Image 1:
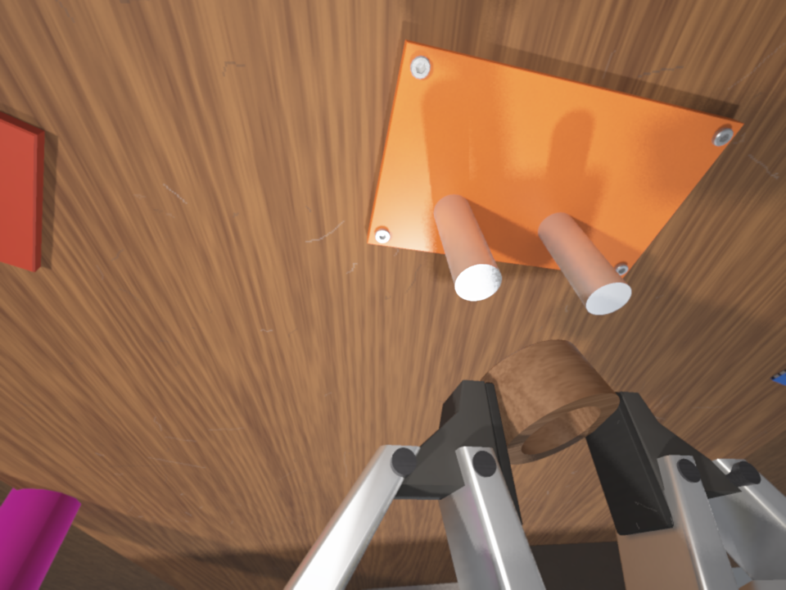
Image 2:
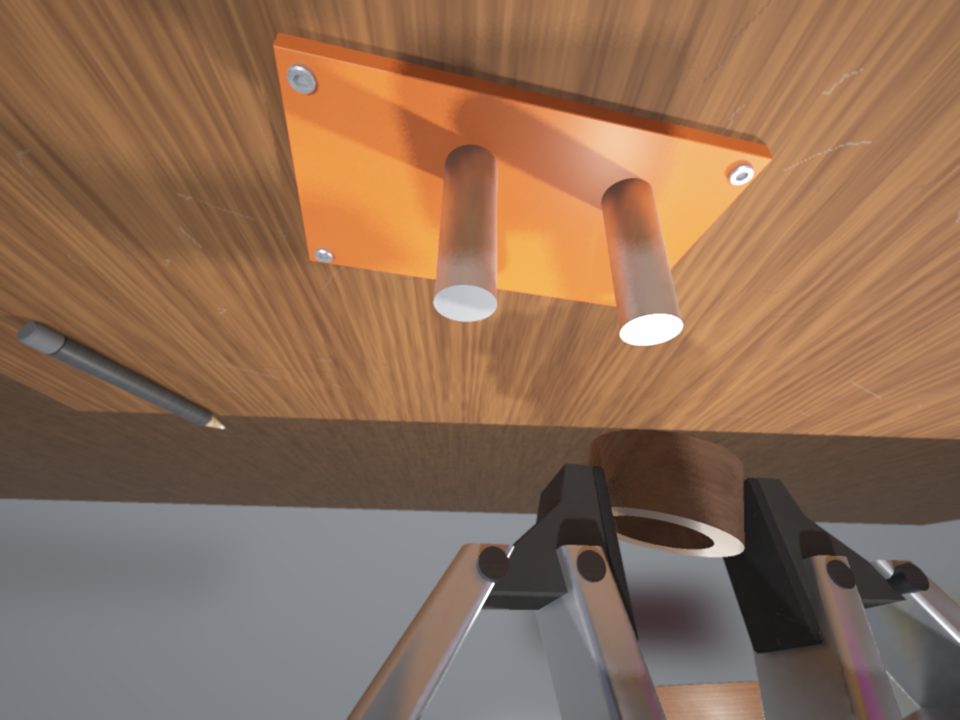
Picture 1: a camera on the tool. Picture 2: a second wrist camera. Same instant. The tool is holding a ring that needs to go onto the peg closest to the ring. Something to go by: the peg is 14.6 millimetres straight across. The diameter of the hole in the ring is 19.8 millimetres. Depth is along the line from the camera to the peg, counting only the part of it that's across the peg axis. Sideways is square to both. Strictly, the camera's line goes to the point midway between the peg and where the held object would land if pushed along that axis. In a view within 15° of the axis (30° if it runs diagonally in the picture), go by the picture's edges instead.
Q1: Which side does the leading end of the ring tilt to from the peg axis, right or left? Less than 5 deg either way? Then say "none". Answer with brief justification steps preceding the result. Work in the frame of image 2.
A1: Leading end at (661, 458)
10 mm back along its center line: (658, 506)
If it were straight, that would be at (670, 509)
The difference has a component of 11.5 px left
At about 5.44 px/mm, that's 11.5 / 5.44 = 2.1 mm
Its back end leans asin(2.1 / 10) = 12° that way, so its leading end points right
Answer: Right
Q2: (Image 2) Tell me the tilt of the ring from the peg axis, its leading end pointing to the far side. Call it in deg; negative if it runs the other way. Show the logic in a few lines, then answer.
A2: Leading end at (661, 458)
10 mm back along its center line: (658, 506)
If it were straight, that would be at (670, 509)
The difference has a component of 1.2 px to the near side
At about 0.91 px/mm, that's 1.2 / 0.91 = 1.3 mm
Its back end leans asin(1.3 / 10) = 7° that way, so its leading end points to the far side
Answer: +7
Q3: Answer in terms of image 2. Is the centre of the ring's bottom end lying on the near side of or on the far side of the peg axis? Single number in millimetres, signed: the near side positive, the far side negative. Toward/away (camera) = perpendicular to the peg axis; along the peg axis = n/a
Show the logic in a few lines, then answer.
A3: Image 2: leading end at (661, 458), peg at (650, 330)
Image 1: leading end at (523, 377), peg at (478, 283)
Let g be the gap along the axis, d the offset away from image 2's camera, and s the offset to the right in image 2
s ≈ -2.4 mm
In image 2 it looks 26.5 mm out along the axis: 0.87 g + 0.49 d + 0.01 s = 26.5
In image 1 it looks 26.4 mm out along the axis: 0.68 g - 0.73 d - 0.01 s = 26.4
Solving: g = 33.3 mm, d = -5.1 mm
Answer: +5.1
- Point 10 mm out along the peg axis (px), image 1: (486, 304)
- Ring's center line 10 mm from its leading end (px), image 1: (547, 412)
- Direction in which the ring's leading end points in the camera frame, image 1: [-0.30, -0.66, 0.69]
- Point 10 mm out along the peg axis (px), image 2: (657, 366)
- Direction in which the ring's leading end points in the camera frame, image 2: [0.27, -0.84, 0.48]
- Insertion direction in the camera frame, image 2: [0.02, -0.89, 0.46]
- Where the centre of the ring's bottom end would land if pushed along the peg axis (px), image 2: (638, 322)
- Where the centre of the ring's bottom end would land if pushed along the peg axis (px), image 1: (489, 291)
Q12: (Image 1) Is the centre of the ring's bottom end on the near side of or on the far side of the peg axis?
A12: Far side
